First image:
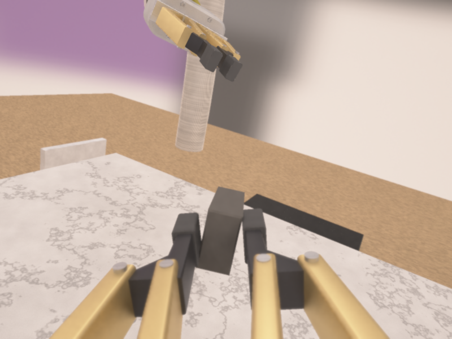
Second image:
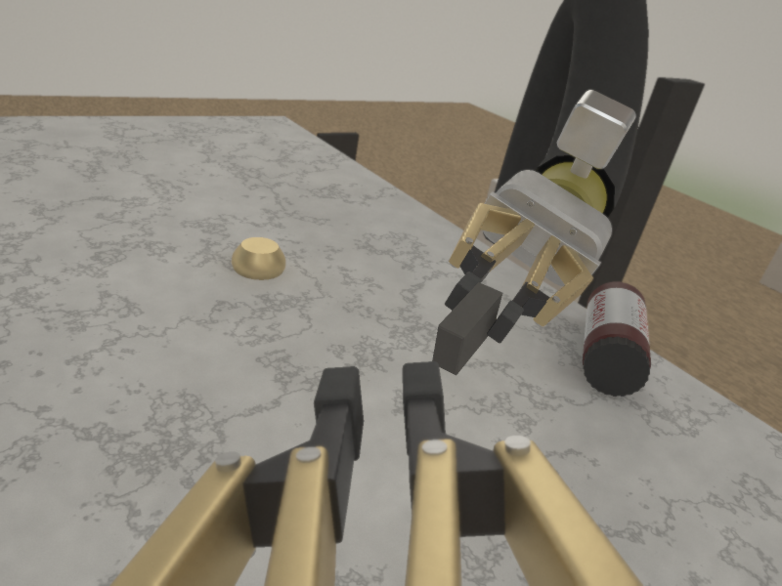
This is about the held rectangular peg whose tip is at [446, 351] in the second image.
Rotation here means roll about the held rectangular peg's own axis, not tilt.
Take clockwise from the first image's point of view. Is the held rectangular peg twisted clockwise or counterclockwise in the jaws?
Clockwise

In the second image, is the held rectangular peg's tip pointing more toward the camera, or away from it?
Toward
